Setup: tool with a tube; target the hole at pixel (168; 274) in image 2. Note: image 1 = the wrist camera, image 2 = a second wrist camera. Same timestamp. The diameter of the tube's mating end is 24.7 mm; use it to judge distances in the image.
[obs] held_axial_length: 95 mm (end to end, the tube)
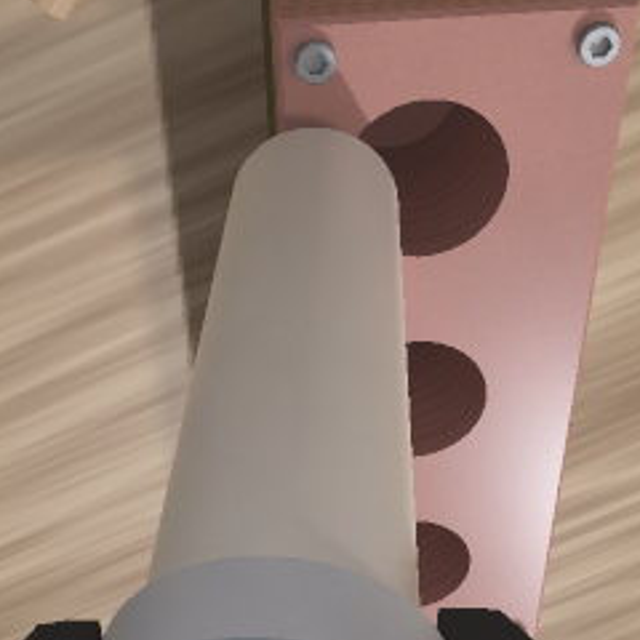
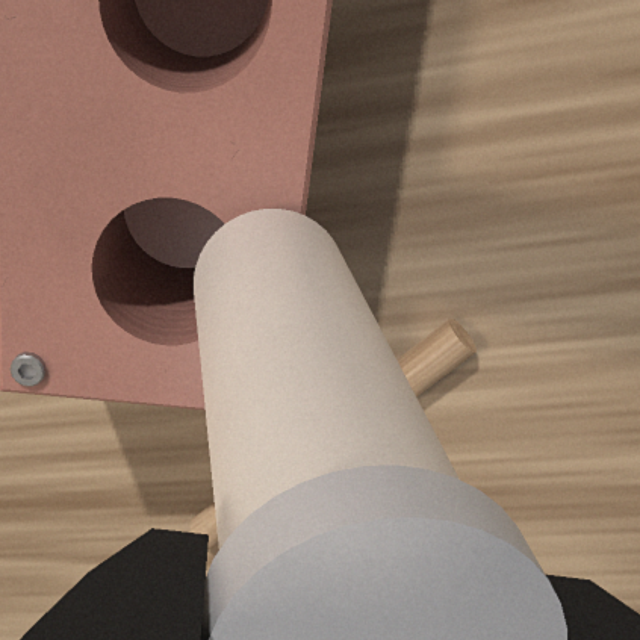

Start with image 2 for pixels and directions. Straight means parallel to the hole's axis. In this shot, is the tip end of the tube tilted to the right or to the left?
It's tilted to the left.
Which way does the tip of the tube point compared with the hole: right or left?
Left
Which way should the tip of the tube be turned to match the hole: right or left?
Right
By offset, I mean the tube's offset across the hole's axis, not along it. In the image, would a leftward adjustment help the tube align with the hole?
Yes
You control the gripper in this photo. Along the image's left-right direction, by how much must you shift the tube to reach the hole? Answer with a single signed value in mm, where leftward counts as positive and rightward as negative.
+16.5 mm
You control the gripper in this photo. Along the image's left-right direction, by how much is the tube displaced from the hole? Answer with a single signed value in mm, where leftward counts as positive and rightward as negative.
-16.5 mm
